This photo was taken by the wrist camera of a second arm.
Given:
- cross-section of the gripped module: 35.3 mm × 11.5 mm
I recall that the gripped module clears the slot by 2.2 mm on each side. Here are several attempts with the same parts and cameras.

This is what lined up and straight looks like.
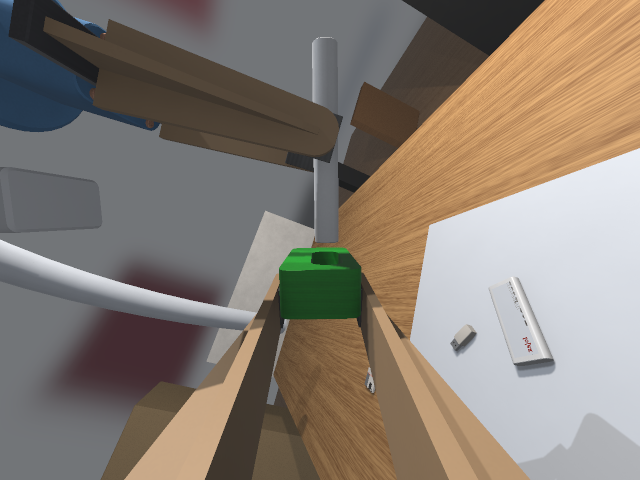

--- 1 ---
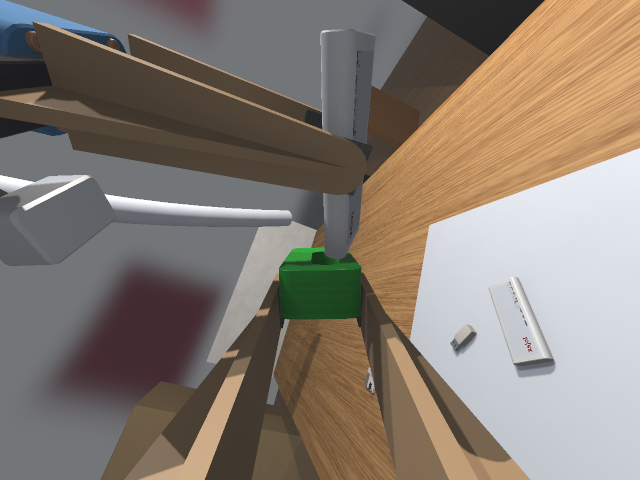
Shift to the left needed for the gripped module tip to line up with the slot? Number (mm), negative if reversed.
9.5

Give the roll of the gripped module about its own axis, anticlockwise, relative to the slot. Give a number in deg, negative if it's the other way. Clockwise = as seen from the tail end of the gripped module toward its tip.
-23

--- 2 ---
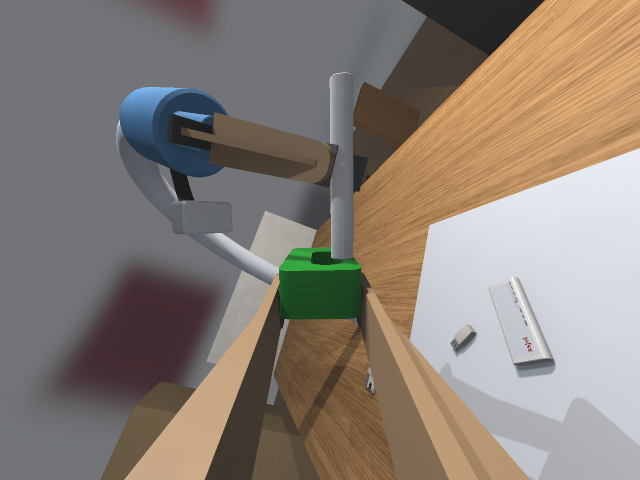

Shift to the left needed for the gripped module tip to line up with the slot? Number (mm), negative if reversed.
9.6

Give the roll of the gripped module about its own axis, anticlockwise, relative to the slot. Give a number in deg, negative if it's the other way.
-9

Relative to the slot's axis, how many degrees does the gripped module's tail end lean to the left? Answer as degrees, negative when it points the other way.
0
